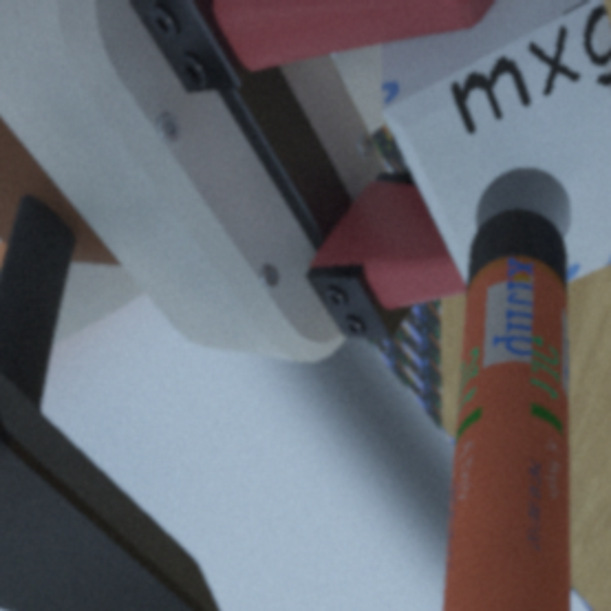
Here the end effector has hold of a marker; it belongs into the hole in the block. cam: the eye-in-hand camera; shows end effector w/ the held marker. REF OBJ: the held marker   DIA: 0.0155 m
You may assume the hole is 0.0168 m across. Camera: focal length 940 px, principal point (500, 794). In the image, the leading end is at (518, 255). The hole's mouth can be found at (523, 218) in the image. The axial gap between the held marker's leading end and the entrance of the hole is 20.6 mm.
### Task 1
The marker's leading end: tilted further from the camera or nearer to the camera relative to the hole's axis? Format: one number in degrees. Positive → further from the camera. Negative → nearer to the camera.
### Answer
1
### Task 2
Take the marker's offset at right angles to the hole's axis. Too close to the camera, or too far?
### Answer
Too close.
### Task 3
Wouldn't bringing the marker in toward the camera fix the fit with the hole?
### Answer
No
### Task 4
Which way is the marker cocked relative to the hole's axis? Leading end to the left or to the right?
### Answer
right
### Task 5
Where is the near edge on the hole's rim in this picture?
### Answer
(517, 167)
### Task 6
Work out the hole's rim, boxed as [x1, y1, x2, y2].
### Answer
[475, 167, 571, 265]
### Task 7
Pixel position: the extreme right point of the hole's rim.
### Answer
(571, 209)
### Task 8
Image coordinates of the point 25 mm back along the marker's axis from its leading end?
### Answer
(514, 359)
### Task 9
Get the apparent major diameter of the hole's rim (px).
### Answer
100
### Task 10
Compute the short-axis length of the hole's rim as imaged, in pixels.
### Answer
94
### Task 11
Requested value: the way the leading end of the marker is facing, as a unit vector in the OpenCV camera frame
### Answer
[0.03, -0.88, 0.48]
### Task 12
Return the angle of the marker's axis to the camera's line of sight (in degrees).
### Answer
31
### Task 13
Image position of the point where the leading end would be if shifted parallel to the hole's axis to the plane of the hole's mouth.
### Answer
(508, 181)
